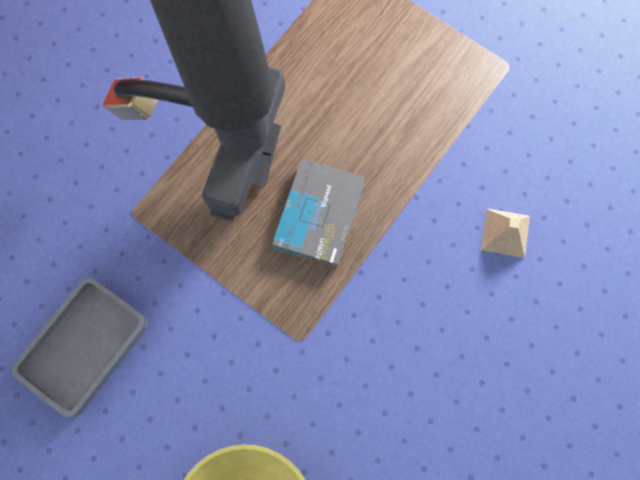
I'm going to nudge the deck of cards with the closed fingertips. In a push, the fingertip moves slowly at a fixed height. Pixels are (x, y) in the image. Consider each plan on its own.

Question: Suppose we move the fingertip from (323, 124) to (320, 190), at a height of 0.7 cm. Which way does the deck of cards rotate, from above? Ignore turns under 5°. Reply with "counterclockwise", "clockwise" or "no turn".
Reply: no turn

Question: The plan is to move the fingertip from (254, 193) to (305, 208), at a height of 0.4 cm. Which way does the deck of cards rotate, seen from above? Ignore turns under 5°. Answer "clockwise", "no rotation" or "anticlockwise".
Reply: no rotation

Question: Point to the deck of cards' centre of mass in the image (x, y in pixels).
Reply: (319, 212)

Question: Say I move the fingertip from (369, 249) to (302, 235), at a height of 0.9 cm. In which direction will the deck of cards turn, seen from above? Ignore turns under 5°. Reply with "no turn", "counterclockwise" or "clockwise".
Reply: clockwise

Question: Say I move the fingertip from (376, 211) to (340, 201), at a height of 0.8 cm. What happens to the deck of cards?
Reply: It slides, and turns counterclockwise by about 15° (seen from above).

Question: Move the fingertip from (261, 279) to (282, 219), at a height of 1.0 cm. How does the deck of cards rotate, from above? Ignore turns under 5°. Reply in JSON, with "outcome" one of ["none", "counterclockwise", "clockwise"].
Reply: {"outcome": "clockwise"}

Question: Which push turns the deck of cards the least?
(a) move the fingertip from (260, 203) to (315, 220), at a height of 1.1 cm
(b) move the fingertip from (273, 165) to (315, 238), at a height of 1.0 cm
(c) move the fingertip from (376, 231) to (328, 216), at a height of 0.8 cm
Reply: (c)

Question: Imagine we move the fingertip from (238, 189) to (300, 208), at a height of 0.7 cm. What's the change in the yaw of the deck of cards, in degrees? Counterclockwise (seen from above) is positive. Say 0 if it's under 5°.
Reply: 0

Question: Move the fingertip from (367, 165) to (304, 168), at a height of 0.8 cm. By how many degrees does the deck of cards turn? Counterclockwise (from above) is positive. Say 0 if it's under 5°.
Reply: 15

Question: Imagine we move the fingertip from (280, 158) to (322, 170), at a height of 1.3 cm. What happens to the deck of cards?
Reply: It slides, and turns clockwise by about 25° (seen from above).

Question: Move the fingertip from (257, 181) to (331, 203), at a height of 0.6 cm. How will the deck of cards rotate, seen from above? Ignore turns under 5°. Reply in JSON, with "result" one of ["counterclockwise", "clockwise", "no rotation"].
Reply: {"result": "clockwise"}

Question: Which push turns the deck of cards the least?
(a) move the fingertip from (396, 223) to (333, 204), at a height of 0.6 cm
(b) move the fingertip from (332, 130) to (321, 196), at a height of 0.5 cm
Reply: (b)

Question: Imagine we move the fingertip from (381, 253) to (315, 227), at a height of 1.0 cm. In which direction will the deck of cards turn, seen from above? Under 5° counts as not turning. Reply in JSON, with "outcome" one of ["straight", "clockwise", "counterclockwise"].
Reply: {"outcome": "clockwise"}

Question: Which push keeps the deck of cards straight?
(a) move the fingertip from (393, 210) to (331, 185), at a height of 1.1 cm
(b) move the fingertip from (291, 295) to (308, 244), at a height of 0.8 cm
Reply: (b)
